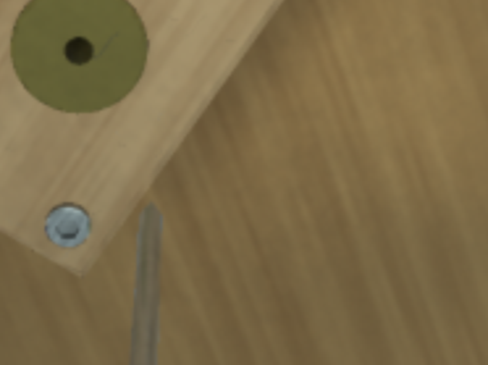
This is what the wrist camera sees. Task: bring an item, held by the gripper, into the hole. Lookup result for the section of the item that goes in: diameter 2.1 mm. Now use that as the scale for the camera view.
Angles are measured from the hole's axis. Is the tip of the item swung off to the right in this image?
Yes.
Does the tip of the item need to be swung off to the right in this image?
No.
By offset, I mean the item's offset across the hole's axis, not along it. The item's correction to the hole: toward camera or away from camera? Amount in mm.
Toward camera, 7 mm.
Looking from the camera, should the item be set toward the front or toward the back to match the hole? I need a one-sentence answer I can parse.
It should be set toward the front.
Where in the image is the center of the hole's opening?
[79, 51]
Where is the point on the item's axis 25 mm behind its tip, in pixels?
[144, 344]
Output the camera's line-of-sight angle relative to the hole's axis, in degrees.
19°
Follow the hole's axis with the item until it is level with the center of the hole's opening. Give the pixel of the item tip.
[145, 113]
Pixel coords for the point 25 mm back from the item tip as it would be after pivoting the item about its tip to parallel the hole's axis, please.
[161, 342]
